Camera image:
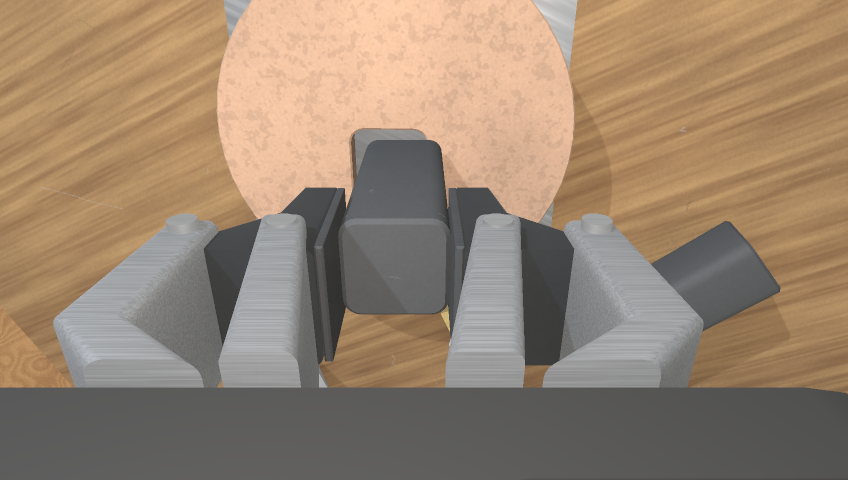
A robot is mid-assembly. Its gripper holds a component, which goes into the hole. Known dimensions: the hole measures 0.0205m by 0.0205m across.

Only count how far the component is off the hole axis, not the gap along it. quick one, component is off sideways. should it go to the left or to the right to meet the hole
to the left
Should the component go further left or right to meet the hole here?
left
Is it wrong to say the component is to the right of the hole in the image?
No
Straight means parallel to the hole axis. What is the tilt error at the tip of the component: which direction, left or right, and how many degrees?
Left, 2°
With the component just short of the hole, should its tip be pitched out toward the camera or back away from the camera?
Out toward the camera
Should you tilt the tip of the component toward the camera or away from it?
toward
